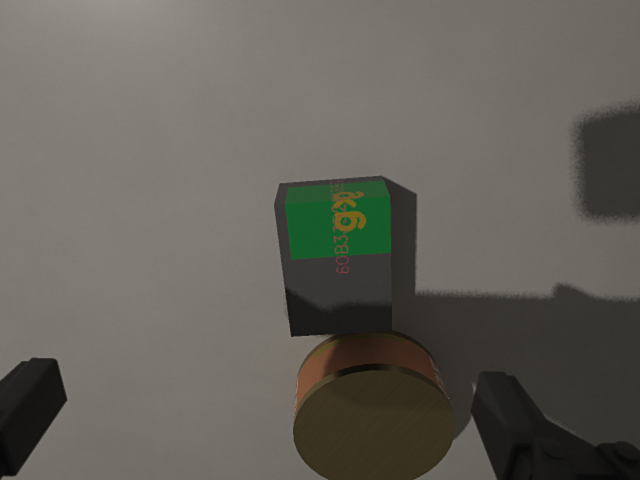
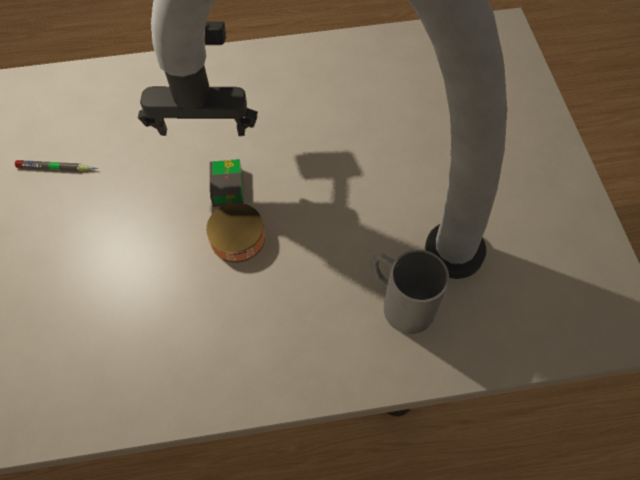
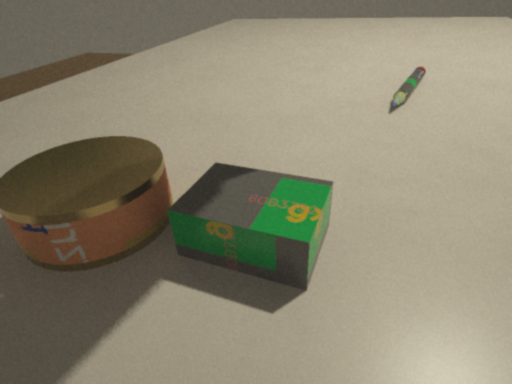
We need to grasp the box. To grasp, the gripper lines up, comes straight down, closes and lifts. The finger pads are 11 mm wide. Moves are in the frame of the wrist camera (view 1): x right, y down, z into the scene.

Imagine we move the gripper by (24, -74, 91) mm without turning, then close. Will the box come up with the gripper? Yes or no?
No

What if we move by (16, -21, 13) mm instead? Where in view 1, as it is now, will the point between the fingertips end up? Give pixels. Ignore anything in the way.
(332, 298)

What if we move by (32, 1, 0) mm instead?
(394, 387)
